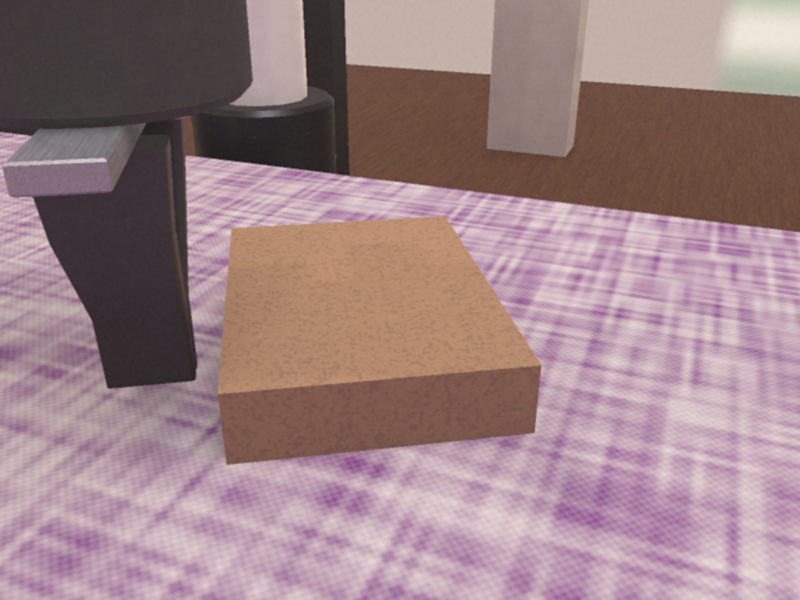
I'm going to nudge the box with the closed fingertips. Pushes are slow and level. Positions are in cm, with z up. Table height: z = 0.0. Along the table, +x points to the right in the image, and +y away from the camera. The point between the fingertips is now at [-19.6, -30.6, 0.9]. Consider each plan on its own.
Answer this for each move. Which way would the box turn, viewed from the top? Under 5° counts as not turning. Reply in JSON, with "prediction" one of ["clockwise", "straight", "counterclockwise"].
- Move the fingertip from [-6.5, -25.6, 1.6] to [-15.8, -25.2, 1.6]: {"prediction": "counterclockwise"}
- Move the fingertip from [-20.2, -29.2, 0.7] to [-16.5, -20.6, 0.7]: {"prediction": "clockwise"}
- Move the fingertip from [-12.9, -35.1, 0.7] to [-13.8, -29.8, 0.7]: {"prediction": "straight"}
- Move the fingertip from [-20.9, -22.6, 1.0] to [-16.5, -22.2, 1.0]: {"prediction": "clockwise"}
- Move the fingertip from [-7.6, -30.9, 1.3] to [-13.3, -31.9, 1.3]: {"prediction": "clockwise"}
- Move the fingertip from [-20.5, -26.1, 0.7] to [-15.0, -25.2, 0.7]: {"prediction": "clockwise"}
